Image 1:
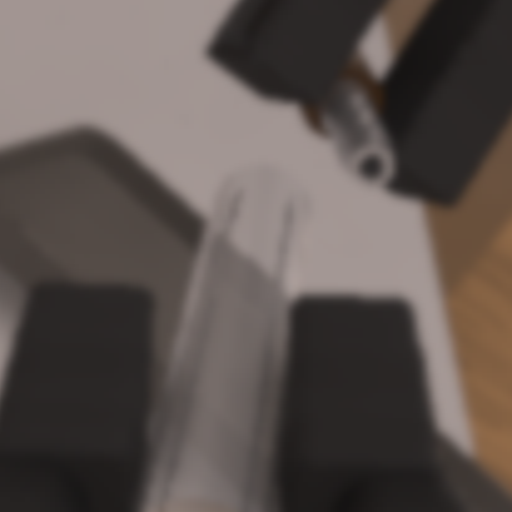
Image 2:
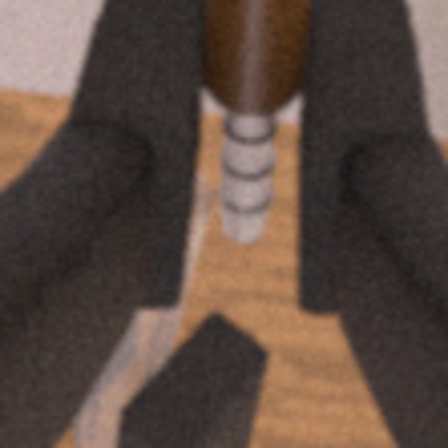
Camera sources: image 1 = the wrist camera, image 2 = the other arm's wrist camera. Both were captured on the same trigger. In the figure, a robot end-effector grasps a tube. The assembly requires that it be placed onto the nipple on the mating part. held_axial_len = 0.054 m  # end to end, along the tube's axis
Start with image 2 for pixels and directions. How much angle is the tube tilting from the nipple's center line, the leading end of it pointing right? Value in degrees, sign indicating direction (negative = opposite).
7
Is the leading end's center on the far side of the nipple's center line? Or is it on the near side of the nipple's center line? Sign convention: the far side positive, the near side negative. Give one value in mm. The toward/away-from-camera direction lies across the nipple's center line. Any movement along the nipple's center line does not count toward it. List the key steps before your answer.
Image 2: leading end at (169, 194), nipple at (244, 223)
Image 1: leading end at (261, 210), nipple at (372, 167)
Let g be the gap along the axis, d the offset away from image 2's camera, and s the offset to the right in image 2
s ≈ -7.2 mm
In image 2 it looks -2.5 mm out along the axis: 0.61 g - 0.79 d - 0.03 s = -2.5
In image 1 it looks -10.3 mm across the axis (right is positive): -0.91 d + 0.41 s = -10.3
Solving: g = 6.0 mm, d = 8.1 mm
=> 8.1
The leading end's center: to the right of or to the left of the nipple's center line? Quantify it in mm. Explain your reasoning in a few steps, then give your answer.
Leading end at (169, 194), nipple at (244, 223)
Gap along the axis ≈ 6.0 mm
Pushed straight on, it lands at (170, 153)
Its miss has a component of 76.9 px left
Scale that way ≈ 10.68 px/mm
Offset = 76.9 / 10.68 = 7.2 mm
=> Left, 7.2 mm
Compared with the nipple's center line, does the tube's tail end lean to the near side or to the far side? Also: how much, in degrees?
Far side, 8 degrees
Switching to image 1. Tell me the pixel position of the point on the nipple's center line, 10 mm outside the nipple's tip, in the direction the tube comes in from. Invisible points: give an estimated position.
(390, 207)
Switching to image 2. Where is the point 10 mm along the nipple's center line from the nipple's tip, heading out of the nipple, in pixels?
(240, 290)
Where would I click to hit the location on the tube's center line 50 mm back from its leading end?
(114, 418)
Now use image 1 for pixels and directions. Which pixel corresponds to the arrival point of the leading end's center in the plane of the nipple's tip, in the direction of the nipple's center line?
(254, 185)
